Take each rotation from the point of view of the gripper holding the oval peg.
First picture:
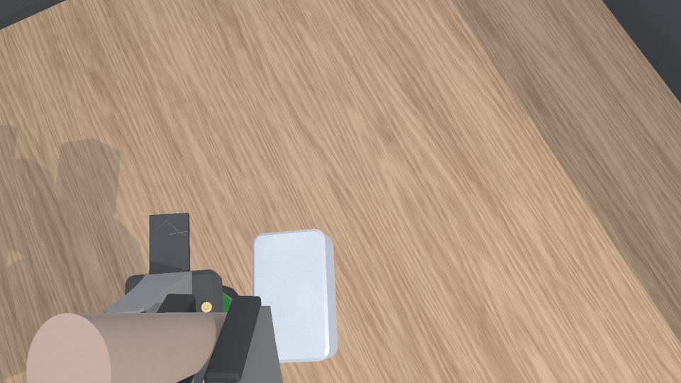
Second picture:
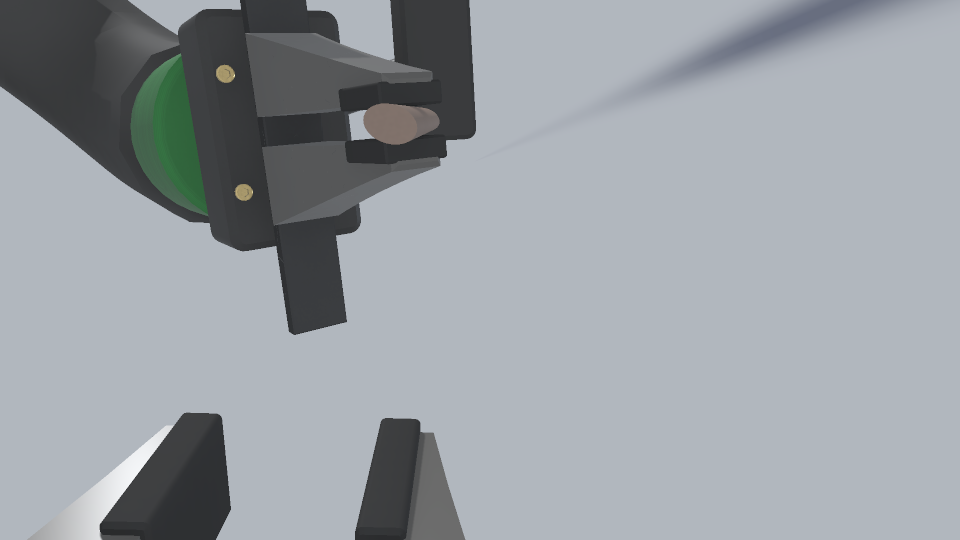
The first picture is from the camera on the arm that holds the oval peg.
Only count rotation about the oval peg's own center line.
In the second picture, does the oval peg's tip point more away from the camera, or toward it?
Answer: Toward
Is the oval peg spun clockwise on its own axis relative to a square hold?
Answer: No
